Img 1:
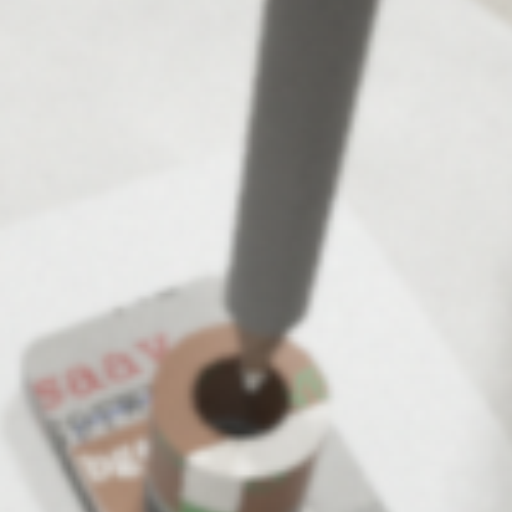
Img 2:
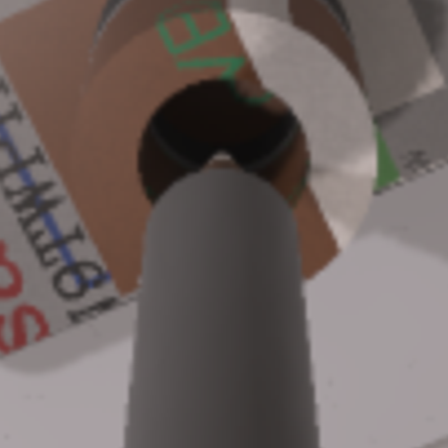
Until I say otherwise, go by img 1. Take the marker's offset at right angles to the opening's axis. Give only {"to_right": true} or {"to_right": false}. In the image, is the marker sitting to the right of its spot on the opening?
{"to_right": true}
